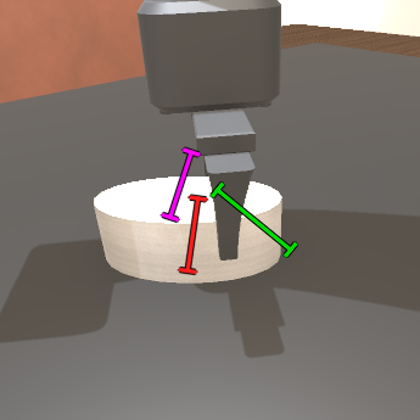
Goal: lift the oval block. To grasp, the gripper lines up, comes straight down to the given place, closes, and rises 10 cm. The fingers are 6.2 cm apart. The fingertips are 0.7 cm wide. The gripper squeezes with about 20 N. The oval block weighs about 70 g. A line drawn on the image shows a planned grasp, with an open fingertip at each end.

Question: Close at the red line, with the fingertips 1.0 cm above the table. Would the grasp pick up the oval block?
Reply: Yes
